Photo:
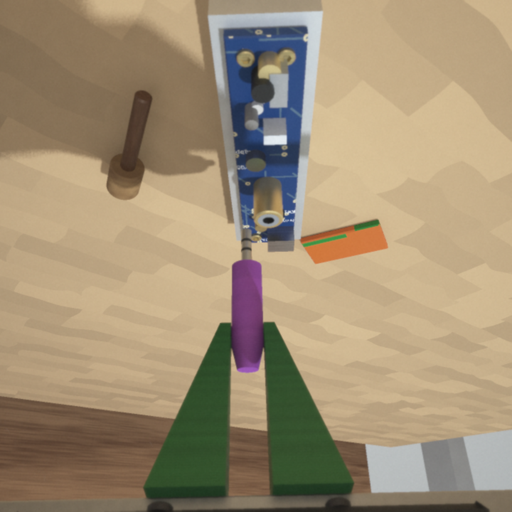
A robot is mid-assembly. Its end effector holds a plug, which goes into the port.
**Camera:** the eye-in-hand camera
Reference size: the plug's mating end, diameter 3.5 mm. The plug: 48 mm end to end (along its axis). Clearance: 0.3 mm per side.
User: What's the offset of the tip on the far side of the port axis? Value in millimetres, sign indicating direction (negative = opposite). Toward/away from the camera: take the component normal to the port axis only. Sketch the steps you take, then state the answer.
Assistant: Tip at (246, 230), port at (268, 220)
Gap along the axis ≈ 2.7 mm
Pushed straight in, it lands at (246, 223)
Its miss has a component of 2.7 px away from the camera
Scale that way ≈ 1.68 px/mm
Offset = 2.7 / 1.68 = 1.6 mm
Answer: +1.6
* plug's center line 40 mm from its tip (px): (247, 343)
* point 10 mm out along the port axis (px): (269, 245)
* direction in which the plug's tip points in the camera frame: [-0.02, -0.88, 0.48]
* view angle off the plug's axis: 58 deg
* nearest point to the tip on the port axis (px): (268, 227)
